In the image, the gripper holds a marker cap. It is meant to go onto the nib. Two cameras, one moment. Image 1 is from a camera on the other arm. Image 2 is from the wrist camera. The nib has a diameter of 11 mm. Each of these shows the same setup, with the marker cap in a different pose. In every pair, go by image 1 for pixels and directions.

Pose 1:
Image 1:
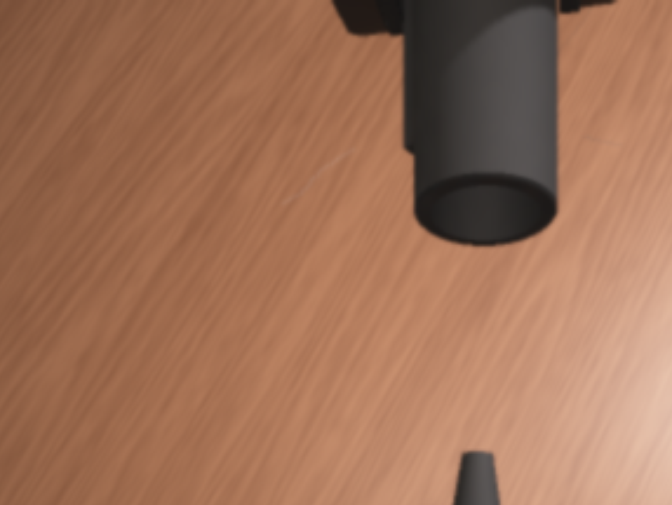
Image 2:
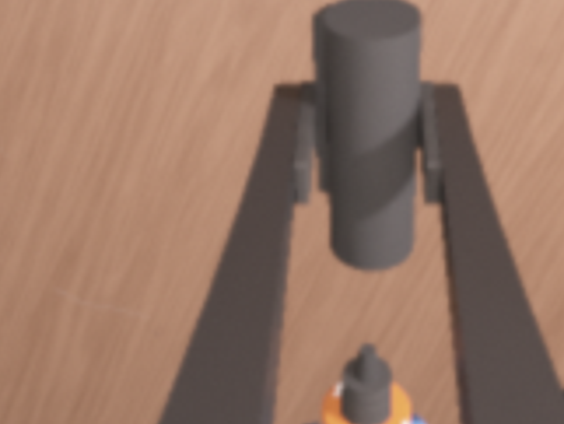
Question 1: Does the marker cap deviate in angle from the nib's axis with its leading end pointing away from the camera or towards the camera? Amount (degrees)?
0°

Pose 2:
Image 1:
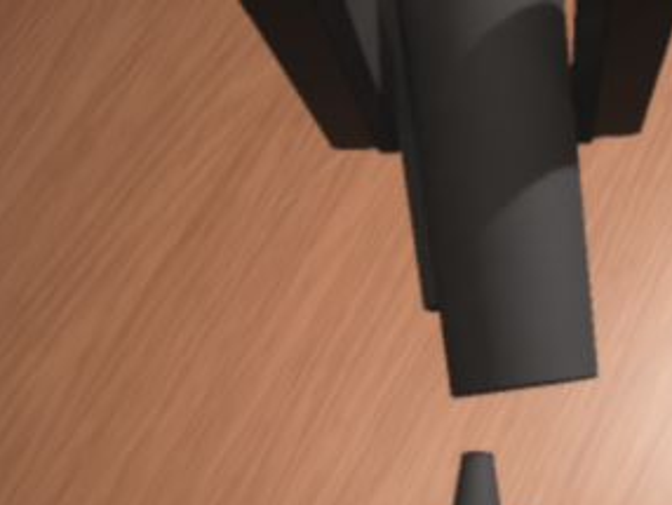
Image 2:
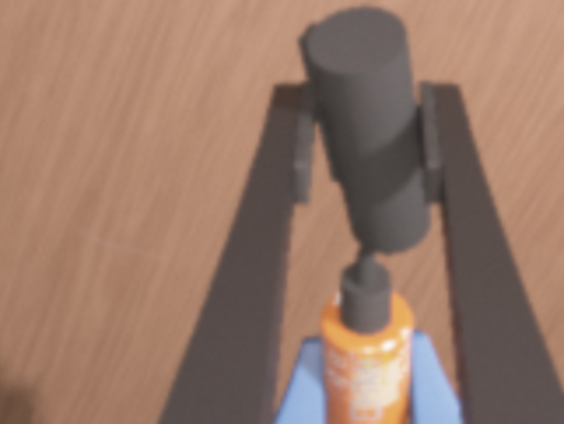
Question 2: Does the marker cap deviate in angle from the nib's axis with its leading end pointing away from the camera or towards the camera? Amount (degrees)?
away, 13°

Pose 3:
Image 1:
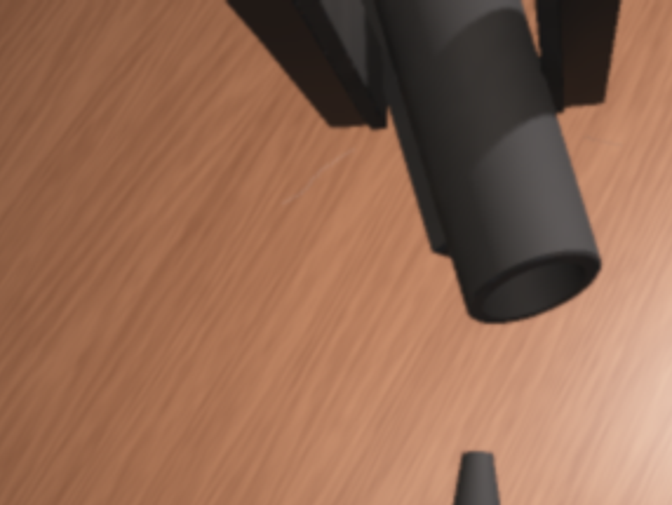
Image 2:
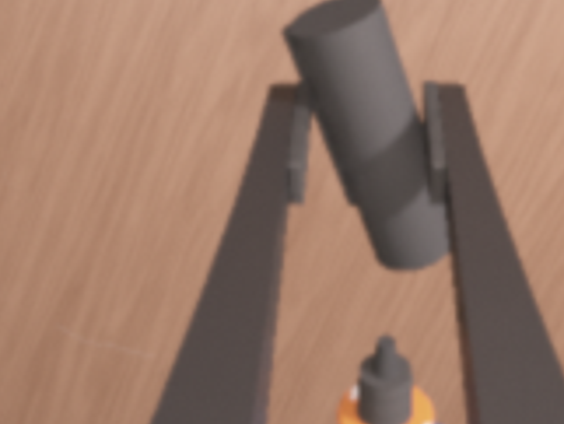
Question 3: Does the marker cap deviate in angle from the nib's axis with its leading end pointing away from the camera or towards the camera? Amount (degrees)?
towards, 2°

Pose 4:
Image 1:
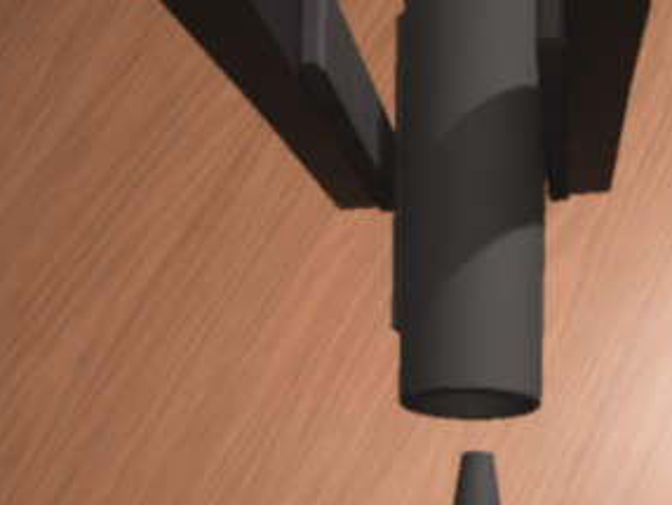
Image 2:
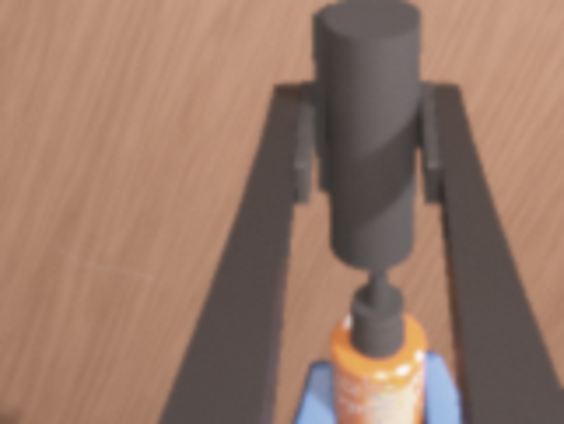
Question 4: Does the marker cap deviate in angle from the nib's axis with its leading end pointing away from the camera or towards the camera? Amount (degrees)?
0°

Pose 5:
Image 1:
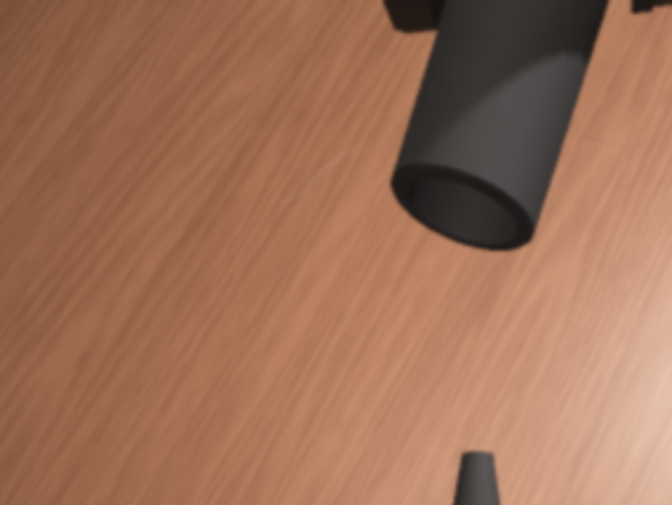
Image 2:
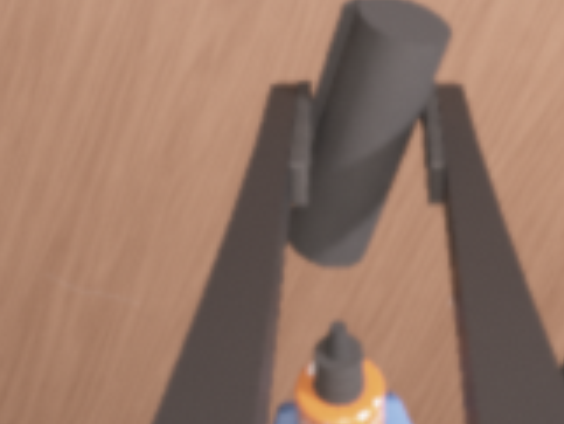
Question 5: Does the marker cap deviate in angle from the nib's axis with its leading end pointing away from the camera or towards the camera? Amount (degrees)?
away, 1°

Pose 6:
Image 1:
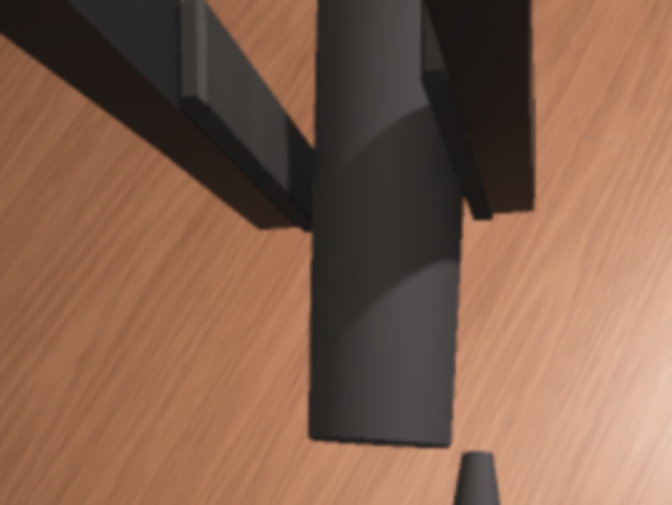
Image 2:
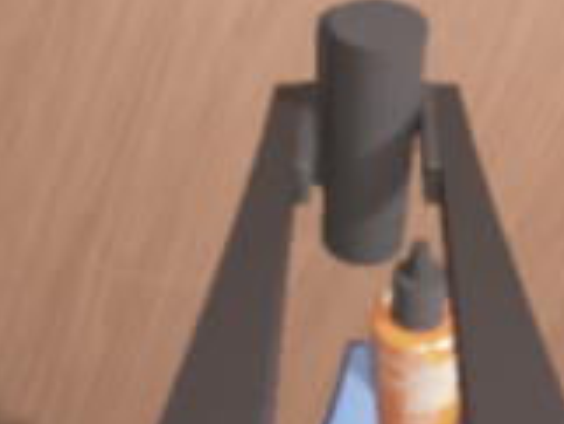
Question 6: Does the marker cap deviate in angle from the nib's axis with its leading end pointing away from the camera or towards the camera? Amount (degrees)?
away, 7°
